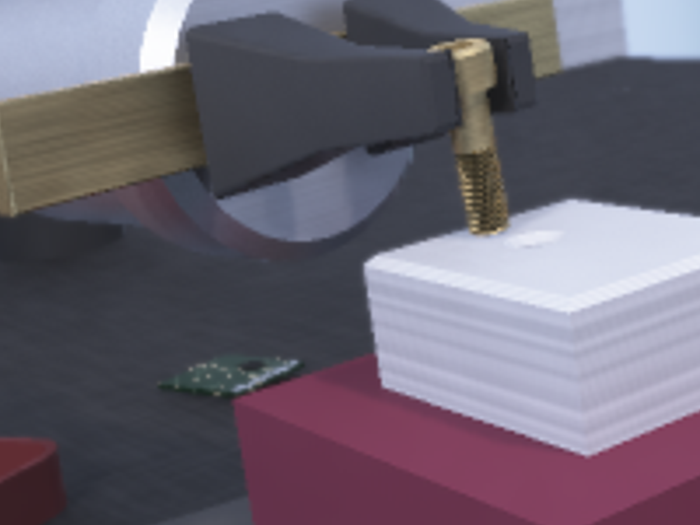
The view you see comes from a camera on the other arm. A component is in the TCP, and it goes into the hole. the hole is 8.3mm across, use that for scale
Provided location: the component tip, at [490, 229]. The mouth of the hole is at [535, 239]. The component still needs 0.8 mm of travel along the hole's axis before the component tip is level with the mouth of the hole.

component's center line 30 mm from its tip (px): [460, 71]
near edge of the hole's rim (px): [536, 244]
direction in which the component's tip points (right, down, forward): [0.16, 0.95, 0.26]
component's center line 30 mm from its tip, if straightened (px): [468, 67]
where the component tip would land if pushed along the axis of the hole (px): [490, 233]
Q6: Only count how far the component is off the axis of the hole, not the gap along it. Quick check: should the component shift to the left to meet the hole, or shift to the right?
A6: It should shift to the right.
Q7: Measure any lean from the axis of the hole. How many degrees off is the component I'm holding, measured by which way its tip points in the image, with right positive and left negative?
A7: 3°
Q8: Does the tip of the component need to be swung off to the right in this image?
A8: No.
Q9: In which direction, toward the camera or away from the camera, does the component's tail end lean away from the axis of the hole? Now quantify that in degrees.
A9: toward, 5 degrees
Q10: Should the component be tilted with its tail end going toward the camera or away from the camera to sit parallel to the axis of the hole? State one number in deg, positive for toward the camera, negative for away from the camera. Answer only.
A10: -5
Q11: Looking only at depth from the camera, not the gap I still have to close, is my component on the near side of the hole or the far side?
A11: It's on the far side.
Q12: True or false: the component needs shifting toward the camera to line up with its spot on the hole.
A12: True
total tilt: 6 degrees
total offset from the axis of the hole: 12 mm
